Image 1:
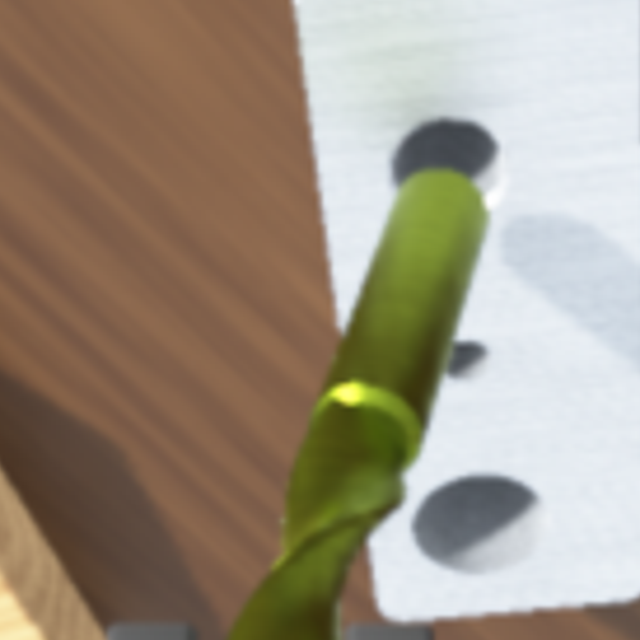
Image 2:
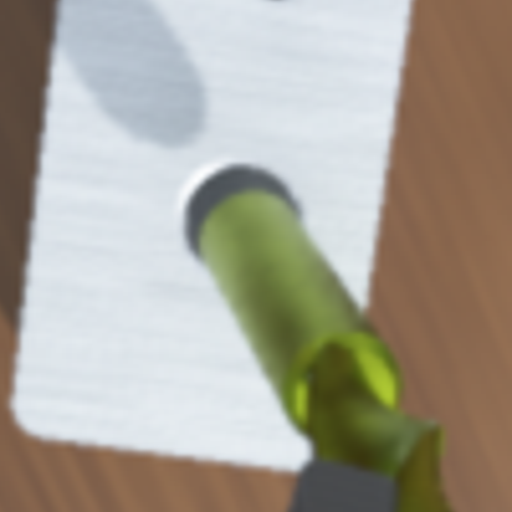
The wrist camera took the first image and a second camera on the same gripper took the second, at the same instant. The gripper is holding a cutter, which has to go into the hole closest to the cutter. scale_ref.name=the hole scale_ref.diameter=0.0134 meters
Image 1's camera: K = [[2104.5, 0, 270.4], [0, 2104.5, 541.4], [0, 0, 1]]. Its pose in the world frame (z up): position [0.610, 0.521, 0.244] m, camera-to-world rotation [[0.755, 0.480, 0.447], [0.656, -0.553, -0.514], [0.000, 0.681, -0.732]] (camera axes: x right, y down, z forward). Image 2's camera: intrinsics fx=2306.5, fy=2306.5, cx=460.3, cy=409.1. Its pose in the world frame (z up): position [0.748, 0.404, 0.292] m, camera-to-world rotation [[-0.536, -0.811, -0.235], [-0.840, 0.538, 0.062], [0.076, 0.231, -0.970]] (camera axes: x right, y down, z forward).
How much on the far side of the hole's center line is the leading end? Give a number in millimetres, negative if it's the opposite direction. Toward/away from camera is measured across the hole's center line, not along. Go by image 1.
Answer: -0.3
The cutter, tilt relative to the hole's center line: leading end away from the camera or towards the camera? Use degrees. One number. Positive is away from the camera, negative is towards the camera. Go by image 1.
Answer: 7
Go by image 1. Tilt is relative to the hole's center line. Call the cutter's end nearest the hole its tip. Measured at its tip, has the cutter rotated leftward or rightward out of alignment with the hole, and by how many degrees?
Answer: Rightward, 12°
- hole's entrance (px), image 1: (448,170)
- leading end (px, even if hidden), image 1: (442,209)
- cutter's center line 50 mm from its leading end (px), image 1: (360,452)
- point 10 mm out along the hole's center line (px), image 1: (453,218)
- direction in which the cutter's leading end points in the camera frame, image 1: [0.22, -0.60, 0.77]
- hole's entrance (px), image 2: (240,223)
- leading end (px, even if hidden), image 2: (250,239)
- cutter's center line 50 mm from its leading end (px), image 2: (349,402)
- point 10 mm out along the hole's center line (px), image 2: (239,237)
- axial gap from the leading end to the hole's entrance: 8.4 mm
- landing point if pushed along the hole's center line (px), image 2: (251,227)
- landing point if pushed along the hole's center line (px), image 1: (438,169)
